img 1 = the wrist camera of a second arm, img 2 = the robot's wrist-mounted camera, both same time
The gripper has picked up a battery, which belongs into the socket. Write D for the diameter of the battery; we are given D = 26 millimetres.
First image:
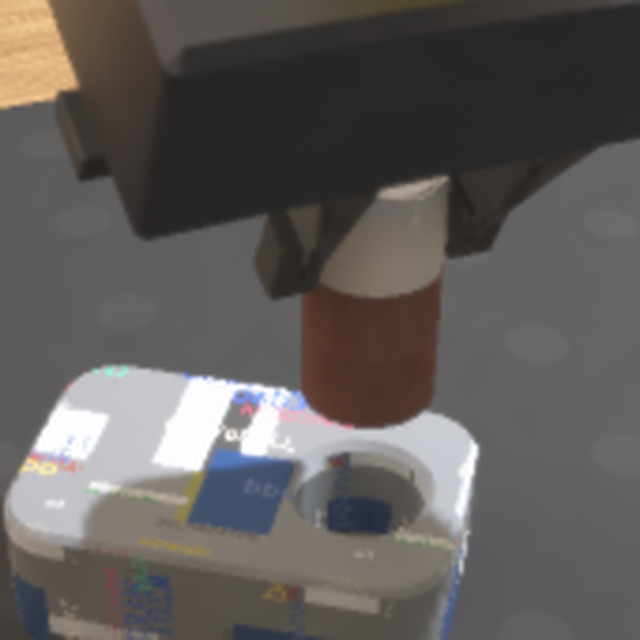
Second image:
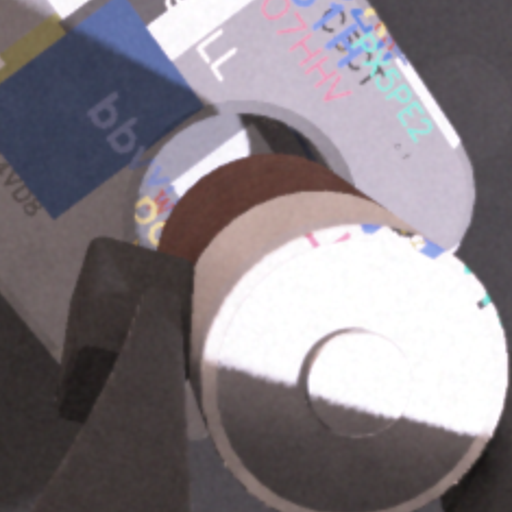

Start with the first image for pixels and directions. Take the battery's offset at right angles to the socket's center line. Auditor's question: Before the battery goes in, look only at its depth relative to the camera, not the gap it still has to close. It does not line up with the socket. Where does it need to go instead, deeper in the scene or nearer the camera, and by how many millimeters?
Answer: Deeper in the scene, 1 mm

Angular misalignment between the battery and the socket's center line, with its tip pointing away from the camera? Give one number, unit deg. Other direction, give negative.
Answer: 0

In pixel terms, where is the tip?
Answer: (367, 389)

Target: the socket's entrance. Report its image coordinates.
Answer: (360, 486)

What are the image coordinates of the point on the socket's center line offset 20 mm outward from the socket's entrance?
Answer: (364, 408)

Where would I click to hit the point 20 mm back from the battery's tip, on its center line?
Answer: (371, 304)

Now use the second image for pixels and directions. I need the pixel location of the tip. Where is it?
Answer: (269, 268)

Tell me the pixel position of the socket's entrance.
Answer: (242, 221)

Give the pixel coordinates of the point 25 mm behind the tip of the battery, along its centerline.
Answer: (306, 315)

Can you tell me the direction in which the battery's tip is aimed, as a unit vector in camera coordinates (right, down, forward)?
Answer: [-0.19, -0.27, 0.94]

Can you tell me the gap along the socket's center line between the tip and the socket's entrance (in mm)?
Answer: 26

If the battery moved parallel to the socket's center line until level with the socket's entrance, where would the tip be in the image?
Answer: (239, 230)

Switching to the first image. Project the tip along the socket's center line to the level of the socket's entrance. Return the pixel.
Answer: (362, 490)

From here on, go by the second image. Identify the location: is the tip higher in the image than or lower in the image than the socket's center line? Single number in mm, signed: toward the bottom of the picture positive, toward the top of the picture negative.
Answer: 1

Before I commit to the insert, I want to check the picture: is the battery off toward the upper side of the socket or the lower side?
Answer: It's off toward the lower side in the picture.

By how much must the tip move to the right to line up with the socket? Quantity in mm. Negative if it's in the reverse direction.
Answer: 0
